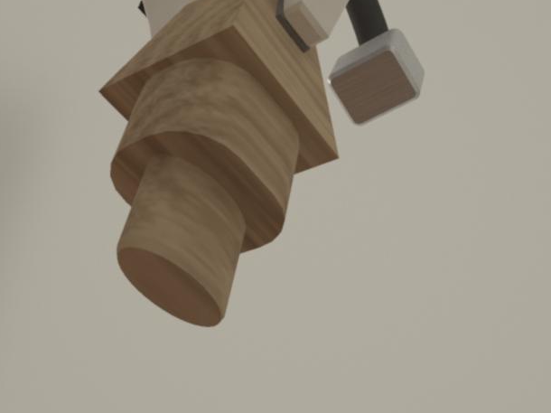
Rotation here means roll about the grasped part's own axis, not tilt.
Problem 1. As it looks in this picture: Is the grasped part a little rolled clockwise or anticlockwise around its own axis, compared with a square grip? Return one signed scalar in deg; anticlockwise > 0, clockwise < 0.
-2
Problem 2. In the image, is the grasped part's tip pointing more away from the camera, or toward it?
Toward
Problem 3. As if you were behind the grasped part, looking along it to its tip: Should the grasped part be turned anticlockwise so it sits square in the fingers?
No
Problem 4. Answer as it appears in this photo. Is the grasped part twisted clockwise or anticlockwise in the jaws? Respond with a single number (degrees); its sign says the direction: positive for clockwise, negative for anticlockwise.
+2
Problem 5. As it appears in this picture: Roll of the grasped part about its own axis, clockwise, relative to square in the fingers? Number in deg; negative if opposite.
+2
